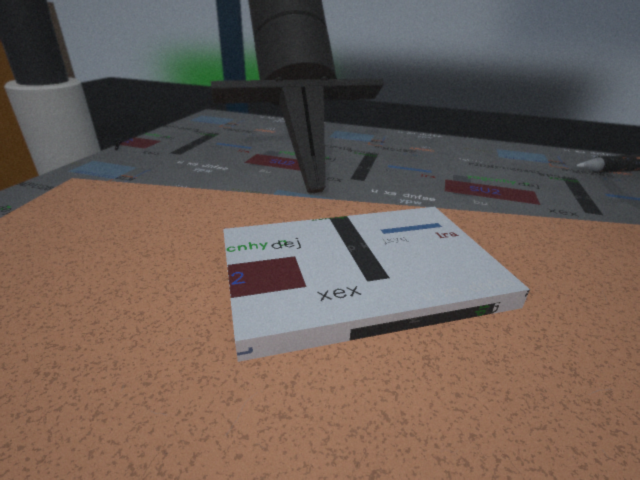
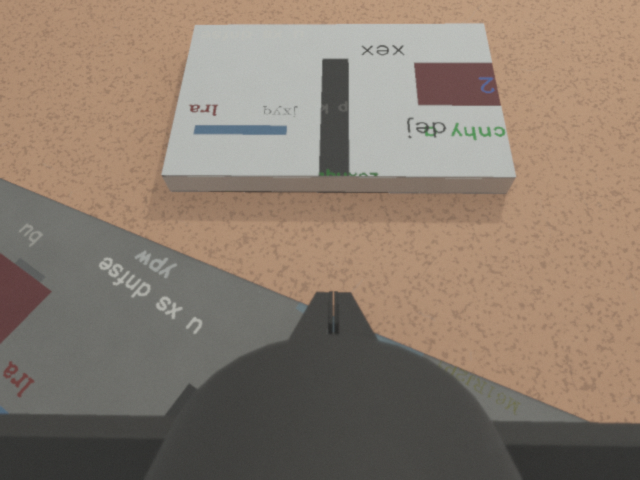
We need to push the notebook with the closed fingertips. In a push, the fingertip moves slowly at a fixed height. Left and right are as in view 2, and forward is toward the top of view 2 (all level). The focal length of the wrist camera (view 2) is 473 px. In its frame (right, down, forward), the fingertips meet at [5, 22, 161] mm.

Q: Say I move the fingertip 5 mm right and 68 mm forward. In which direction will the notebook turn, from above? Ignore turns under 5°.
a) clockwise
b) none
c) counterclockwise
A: b
